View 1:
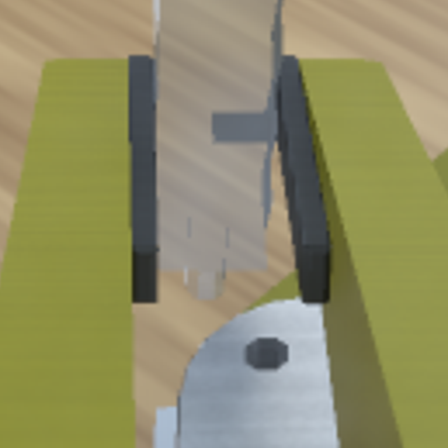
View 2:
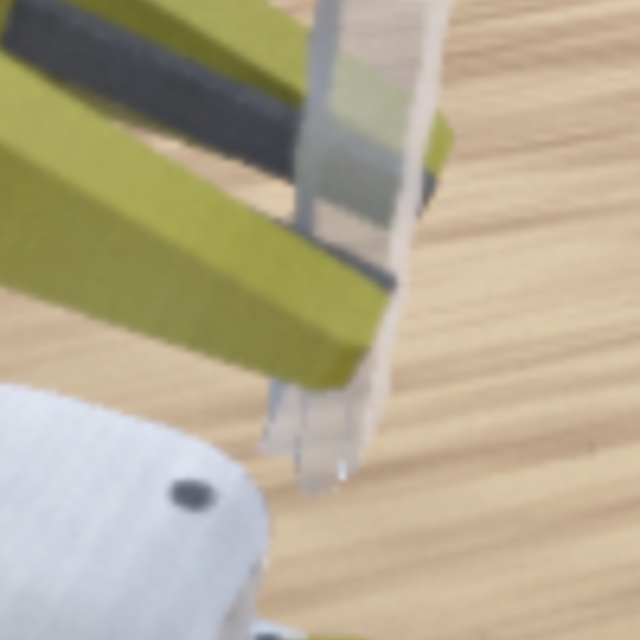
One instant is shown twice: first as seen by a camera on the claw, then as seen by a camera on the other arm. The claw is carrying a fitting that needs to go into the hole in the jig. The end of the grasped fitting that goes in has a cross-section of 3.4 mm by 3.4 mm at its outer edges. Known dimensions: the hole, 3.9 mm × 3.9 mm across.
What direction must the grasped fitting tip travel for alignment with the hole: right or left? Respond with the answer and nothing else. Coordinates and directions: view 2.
left
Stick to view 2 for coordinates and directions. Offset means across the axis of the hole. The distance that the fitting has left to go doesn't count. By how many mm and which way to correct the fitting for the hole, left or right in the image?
9 mm left
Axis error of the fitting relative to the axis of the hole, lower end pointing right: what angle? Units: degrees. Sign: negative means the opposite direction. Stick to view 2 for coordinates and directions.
3
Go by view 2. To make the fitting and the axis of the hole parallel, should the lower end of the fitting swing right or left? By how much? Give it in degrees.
left, 3 deg
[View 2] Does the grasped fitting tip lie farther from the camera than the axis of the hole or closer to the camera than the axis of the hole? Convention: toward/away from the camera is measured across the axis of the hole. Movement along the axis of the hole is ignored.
farther
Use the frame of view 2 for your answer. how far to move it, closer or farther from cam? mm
closer, 4 mm
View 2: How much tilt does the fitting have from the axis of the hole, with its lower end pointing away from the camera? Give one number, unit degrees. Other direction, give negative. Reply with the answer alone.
6
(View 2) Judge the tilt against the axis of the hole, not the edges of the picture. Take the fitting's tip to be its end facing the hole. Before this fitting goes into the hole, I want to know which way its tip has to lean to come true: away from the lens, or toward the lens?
Toward the lens
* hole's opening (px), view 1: [266, 353]
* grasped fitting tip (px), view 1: [204, 287]
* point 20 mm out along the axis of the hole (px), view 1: [252, 189]
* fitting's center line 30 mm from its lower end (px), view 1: [216, 42]
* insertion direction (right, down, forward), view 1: [0.09, 0.78, 0.62]
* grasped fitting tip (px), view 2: [316, 482]
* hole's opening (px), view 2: [193, 494]
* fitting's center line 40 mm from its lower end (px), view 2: [381, 24]
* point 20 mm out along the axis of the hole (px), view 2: [232, 271]
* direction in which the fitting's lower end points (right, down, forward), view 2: [0.05, 0.71, 0.70]
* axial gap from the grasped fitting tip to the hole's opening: 0 mm
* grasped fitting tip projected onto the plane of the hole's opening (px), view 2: [315, 486]
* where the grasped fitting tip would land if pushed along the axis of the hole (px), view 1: [205, 289]
